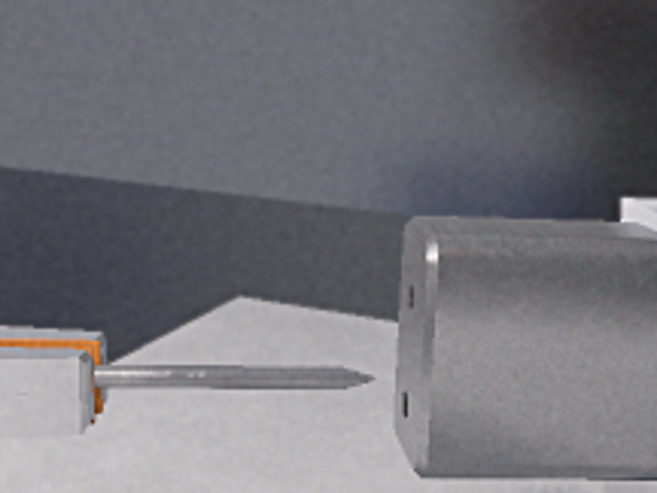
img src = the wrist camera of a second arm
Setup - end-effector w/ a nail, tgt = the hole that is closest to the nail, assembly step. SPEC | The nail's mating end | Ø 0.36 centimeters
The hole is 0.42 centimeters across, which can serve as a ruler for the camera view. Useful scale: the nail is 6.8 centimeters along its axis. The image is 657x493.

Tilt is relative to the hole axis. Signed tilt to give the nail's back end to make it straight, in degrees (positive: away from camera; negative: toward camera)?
-11°
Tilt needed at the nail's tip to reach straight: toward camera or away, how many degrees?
Away, 11°
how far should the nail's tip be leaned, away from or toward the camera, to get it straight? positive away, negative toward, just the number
+11°
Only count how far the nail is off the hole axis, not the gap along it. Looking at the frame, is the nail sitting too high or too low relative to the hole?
Too high
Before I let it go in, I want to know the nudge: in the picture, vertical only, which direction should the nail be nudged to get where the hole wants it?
Down
